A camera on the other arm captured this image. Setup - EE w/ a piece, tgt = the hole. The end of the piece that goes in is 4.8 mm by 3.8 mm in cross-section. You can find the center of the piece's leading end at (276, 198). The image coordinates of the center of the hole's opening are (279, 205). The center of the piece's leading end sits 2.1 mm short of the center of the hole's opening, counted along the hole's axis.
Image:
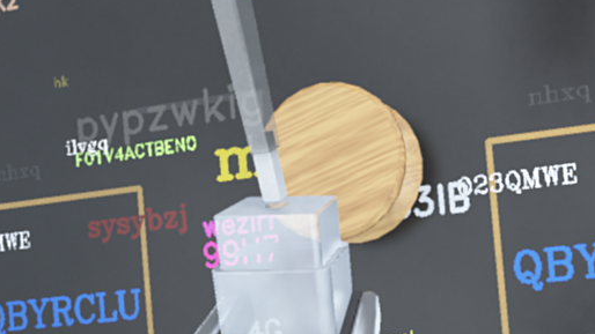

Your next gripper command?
Swing the piece's tail end 6 degrees right and 2 degrees to the far side, pivoting on its tip. Shift the piece 4.1 mm to the far side. Then guide it straight in.
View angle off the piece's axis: 78 degrees
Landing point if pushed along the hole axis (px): (278, 209)
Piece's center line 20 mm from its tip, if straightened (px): (264, 87)
